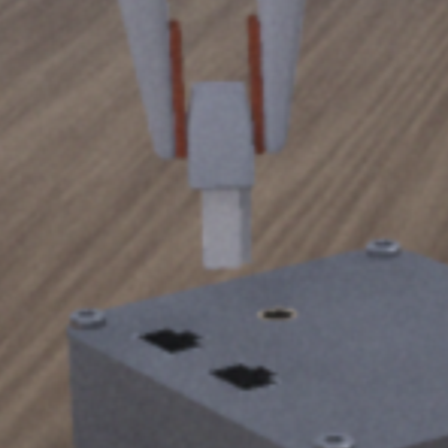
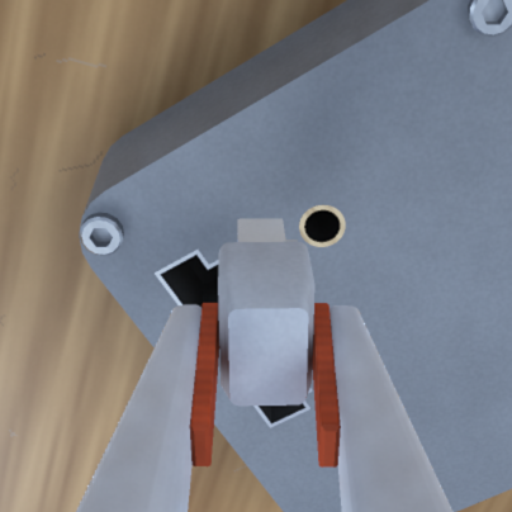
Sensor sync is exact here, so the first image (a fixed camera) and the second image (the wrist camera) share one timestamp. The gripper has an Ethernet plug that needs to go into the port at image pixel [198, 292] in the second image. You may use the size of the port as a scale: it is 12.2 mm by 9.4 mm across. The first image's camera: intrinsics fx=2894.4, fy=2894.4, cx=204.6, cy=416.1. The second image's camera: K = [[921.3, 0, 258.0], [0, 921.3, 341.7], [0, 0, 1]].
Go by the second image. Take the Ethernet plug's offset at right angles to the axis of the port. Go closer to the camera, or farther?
Farther.
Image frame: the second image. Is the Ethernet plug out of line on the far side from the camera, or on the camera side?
On the camera side, 13.0 mm.
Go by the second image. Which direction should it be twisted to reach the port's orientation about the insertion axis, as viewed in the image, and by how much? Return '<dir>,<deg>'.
counterclockwise,31
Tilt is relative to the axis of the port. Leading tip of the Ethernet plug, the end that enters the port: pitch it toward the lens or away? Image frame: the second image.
Toward the lens
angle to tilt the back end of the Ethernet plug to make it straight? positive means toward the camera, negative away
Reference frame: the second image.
-5°
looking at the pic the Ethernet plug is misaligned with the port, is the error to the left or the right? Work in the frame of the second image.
to the right
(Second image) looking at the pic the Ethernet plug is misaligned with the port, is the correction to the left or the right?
to the left
